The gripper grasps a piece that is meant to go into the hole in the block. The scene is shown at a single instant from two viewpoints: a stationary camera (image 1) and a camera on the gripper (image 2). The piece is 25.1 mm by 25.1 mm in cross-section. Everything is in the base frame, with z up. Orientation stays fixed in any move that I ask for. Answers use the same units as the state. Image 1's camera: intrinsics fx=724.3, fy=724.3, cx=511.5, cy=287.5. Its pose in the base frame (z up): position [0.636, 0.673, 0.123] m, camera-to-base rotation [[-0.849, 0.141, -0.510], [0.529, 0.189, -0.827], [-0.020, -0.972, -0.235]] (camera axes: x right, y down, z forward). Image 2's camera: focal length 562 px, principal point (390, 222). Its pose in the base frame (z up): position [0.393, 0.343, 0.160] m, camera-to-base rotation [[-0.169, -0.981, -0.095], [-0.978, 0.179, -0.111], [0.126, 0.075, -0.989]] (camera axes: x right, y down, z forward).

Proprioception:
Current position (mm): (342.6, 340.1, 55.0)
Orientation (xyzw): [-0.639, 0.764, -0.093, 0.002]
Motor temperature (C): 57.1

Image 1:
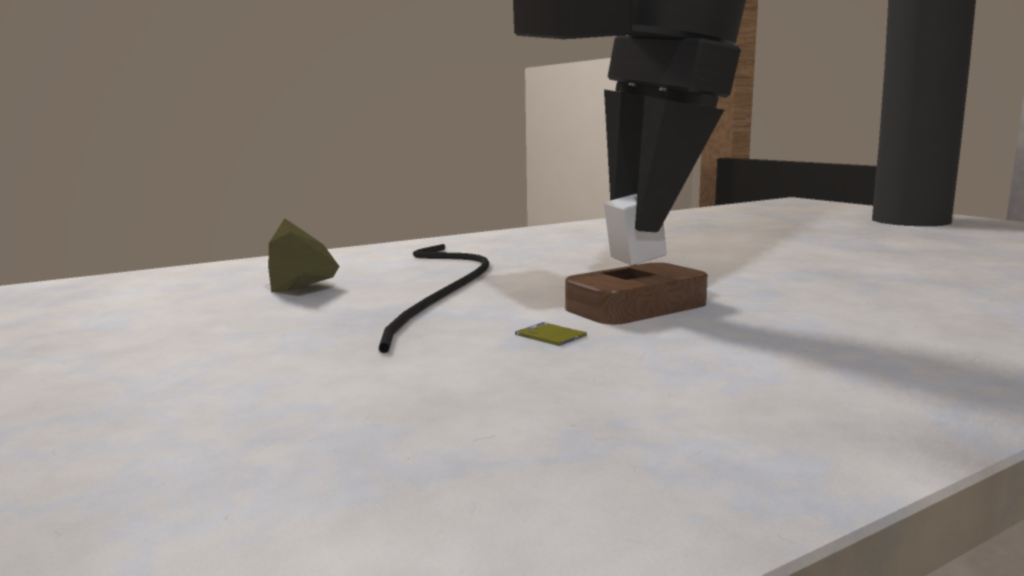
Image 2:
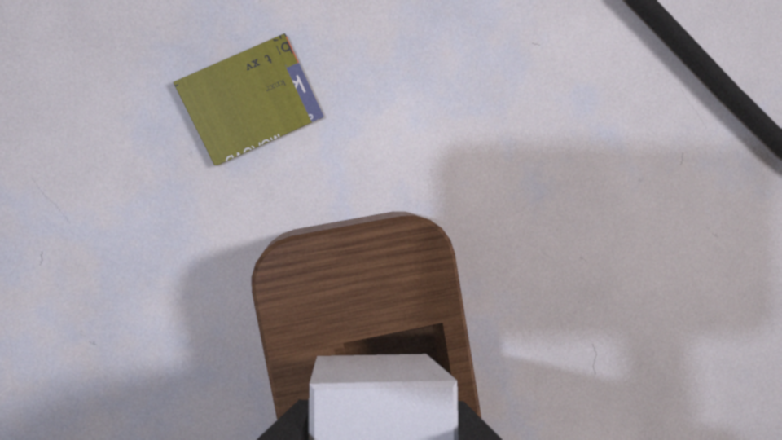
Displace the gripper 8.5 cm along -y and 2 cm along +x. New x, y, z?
(362.6, 255.1, 55.0)
